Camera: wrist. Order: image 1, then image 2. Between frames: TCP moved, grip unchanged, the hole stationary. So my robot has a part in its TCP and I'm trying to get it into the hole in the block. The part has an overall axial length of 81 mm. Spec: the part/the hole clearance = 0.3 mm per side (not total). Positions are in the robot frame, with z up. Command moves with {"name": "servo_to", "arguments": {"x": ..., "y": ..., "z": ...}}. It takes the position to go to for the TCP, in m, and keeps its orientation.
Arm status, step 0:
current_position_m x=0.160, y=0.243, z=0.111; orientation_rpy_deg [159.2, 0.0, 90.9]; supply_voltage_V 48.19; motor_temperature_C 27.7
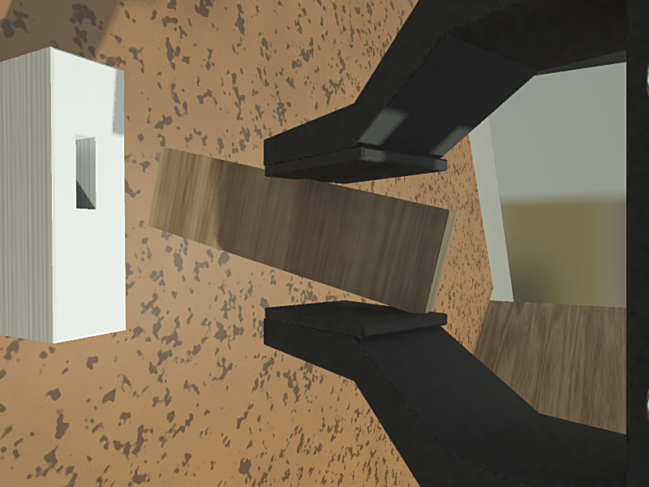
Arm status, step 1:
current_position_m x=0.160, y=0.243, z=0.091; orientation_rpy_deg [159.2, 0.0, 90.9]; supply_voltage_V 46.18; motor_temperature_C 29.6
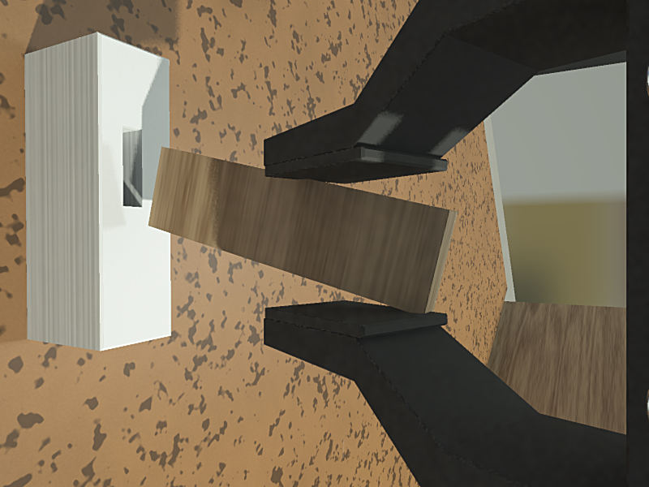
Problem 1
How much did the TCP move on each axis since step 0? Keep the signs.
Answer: x=0.000, y=0.000, z=-0.020

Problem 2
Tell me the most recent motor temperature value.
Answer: 29.6 C

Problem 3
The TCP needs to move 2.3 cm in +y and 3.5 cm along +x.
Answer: {"name": "servo_to", "arguments": {"x": 0.195, "y": 0.266, "z": 0.091}}
